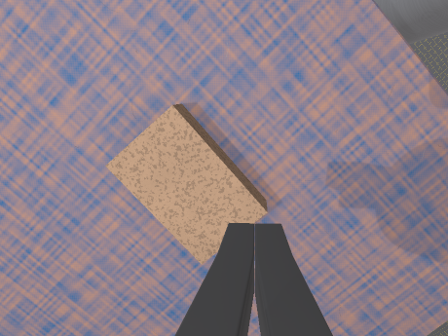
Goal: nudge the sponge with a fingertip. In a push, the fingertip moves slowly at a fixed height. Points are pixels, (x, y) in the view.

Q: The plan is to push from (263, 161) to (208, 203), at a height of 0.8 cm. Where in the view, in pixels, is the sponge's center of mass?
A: (191, 184)

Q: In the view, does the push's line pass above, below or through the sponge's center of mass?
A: Below it

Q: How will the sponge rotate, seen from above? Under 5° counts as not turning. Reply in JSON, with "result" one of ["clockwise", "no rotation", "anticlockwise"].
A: {"result": "clockwise"}
